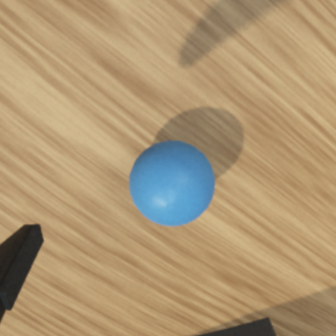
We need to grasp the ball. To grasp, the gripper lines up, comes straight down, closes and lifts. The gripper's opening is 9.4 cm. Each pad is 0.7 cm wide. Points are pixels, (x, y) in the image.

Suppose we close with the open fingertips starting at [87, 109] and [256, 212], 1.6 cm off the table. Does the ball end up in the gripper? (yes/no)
yes
